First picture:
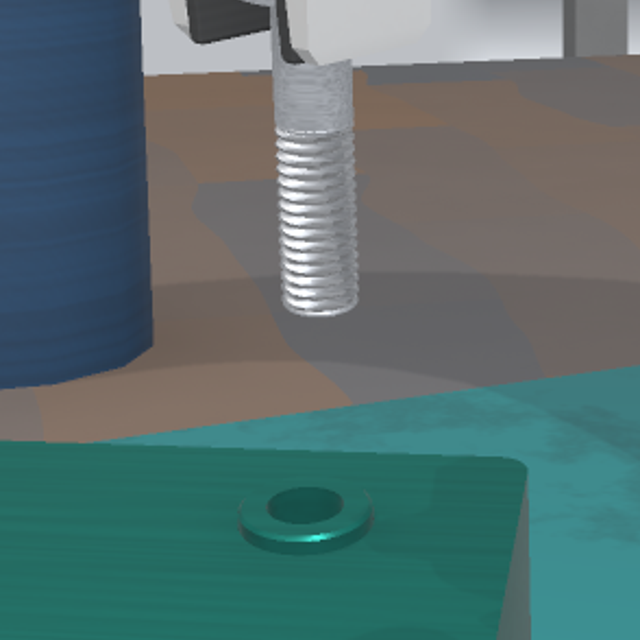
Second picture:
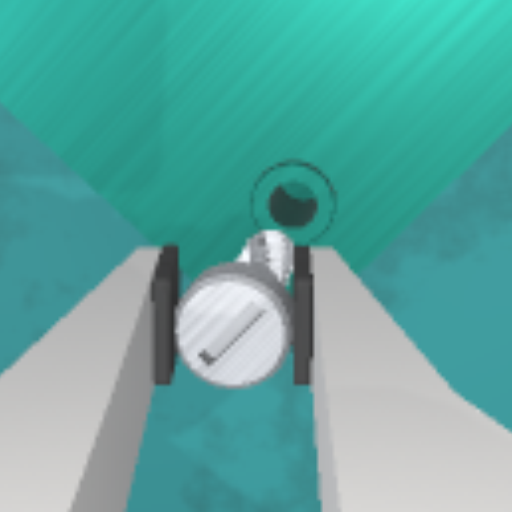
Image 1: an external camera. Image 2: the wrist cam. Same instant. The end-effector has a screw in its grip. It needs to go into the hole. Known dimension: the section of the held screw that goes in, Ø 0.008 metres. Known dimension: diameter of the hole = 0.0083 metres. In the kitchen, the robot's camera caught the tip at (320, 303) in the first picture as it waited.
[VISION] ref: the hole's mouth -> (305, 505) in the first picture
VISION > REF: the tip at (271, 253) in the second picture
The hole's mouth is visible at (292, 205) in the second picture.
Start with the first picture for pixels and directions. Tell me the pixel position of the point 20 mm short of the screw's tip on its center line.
(313, 116)
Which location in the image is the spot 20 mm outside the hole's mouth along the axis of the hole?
(294, 331)
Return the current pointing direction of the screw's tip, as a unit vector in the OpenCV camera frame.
[0.03, 0.92, 0.39]
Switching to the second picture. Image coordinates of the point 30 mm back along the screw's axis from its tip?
(242, 311)
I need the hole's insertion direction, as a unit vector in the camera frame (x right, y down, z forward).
[0.10, -0.30, 0.95]
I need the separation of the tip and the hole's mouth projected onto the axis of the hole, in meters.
0.0229 m
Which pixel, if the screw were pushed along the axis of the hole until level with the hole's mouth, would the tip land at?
(284, 219)
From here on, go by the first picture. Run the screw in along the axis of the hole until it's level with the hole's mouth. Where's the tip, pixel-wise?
(332, 503)
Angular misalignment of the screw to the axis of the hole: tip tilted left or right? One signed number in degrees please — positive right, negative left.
-1
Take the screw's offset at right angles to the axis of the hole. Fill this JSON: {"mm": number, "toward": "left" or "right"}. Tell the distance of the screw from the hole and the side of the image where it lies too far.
{"mm": 2.9, "toward": "right"}
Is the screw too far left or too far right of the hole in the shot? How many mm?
Right, 2.9 mm
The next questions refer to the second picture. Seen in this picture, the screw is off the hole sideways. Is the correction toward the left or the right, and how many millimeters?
Toward the right, 1.4 mm
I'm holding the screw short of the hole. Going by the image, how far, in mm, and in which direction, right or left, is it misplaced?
1.4 mm, left
